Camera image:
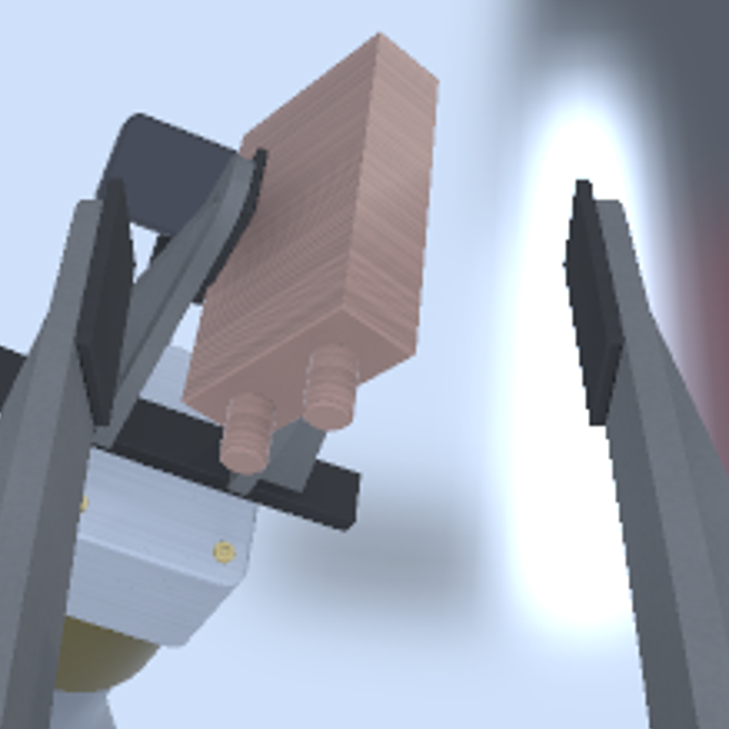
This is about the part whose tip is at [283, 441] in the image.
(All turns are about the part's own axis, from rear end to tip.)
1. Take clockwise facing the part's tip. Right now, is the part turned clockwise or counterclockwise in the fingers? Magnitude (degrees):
19° clockwise

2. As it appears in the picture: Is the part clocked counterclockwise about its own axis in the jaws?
no

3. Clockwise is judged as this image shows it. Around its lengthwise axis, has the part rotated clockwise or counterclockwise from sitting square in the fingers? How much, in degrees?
19° clockwise
